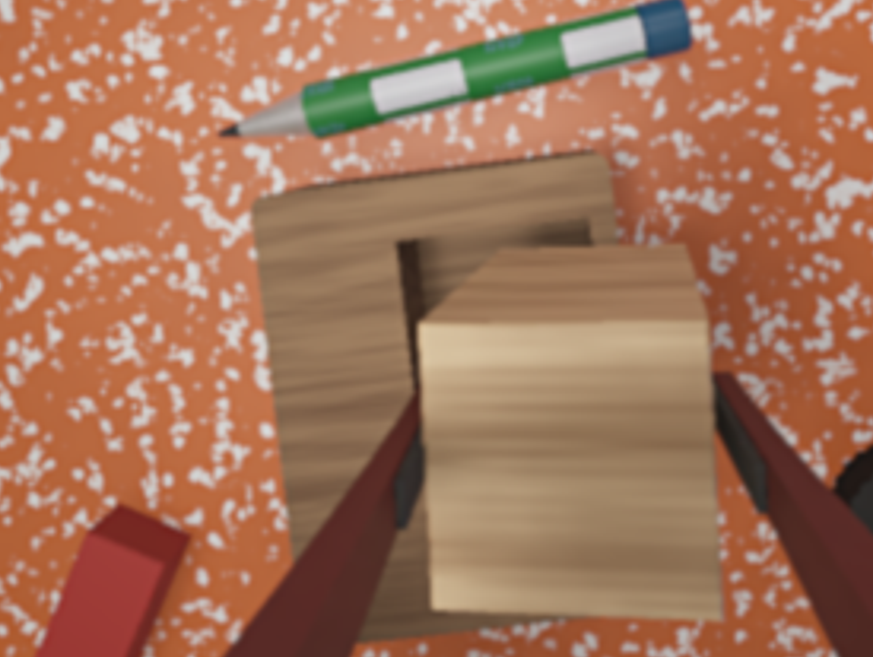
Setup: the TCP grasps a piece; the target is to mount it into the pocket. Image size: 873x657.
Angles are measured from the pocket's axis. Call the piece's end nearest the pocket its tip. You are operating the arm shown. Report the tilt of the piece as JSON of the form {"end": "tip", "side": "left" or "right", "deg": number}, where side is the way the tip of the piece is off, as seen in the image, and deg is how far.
{"end": "tip", "side": "right", "deg": 6.6}
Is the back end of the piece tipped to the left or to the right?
left
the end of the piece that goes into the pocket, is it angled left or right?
right
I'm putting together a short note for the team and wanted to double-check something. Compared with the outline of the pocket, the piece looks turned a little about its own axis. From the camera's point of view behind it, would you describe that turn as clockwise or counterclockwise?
Clockwise
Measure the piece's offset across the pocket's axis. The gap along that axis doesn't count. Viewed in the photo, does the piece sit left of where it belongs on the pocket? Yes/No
No
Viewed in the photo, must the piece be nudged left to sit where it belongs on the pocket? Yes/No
Yes
